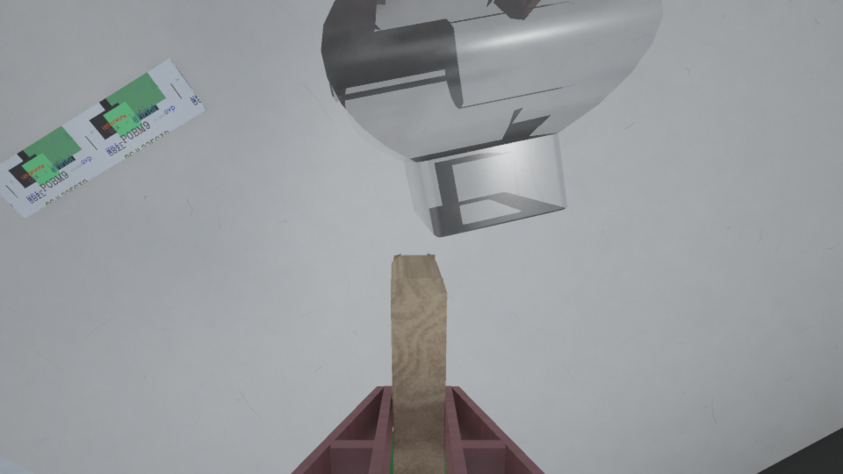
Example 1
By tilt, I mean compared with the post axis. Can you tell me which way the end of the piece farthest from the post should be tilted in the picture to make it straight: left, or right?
Right
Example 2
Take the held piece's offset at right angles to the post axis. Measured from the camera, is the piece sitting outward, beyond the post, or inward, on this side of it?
Outward
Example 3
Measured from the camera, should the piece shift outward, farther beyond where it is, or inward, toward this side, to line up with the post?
Inward
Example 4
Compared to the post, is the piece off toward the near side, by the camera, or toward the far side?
Toward the far side, 3.9 mm.
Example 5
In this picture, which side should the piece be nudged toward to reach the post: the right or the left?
It should be nudged toward the left.
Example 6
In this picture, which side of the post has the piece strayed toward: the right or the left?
It has strayed toward the right.
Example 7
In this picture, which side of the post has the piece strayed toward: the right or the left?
It has strayed toward the right.
